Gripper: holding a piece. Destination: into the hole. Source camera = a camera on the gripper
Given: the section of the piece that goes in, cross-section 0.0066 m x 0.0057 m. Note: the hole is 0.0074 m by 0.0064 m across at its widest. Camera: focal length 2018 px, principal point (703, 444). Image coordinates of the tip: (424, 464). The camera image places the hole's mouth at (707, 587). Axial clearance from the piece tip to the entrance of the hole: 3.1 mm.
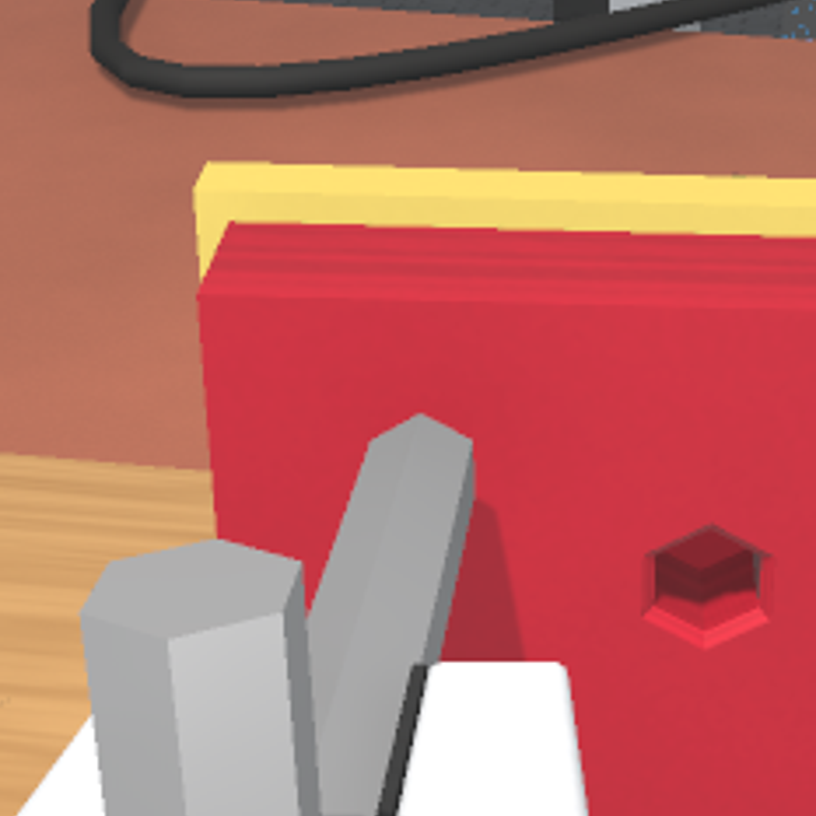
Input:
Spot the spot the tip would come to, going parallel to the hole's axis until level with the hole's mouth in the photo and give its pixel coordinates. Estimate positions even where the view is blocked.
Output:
(428, 438)

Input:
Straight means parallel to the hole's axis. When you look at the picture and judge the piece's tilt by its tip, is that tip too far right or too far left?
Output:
The tip is too far right.

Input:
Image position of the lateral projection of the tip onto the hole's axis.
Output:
(710, 616)

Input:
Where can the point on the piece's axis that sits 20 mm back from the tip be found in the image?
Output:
(377, 628)

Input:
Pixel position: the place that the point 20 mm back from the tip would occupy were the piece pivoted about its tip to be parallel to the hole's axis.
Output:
(389, 668)

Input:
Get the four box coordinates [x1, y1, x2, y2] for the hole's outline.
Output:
[654, 538, 762, 635]

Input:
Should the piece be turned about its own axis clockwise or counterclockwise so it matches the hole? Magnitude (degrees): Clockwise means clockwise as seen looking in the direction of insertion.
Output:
2° clockwise

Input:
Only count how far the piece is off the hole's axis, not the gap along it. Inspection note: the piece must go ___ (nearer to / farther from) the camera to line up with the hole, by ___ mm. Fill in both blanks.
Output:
Farther from, 9.6 mm

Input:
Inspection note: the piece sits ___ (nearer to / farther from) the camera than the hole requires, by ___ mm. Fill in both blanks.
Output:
Nearer to, 9.6 mm

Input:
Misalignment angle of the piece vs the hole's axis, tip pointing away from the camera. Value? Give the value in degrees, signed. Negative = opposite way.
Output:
+6

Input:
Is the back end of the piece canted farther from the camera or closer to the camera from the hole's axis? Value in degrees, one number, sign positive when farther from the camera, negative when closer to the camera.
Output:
-6

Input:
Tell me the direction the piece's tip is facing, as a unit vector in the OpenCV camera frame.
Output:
[-0.02, -0.38, 0.92]

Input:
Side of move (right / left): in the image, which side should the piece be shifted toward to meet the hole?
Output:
Right

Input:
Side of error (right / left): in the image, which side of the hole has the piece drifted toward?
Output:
Left
